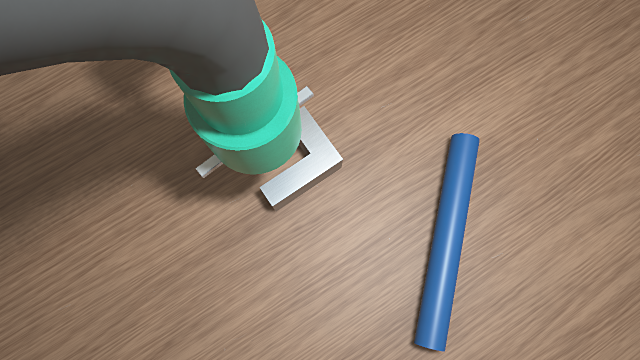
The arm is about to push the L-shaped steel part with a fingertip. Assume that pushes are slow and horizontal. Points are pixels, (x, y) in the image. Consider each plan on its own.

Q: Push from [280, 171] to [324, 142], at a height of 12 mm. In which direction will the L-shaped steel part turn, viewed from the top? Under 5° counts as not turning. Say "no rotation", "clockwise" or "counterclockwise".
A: clockwise

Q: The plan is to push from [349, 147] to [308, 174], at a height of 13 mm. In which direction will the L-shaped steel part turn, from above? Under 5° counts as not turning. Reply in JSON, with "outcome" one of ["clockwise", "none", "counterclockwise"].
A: {"outcome": "clockwise"}

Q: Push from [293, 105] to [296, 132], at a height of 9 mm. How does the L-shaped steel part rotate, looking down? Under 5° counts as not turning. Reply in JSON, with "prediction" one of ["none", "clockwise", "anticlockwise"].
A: {"prediction": "none"}

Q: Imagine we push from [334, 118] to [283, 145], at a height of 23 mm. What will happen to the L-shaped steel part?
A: It slides, and turns counterclockwise by about 40° (seen from above).

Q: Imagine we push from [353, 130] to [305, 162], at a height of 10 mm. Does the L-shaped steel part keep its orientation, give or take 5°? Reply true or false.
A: true

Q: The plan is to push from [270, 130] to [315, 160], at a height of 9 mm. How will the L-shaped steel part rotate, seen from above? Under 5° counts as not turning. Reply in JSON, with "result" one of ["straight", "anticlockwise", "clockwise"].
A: {"result": "clockwise"}
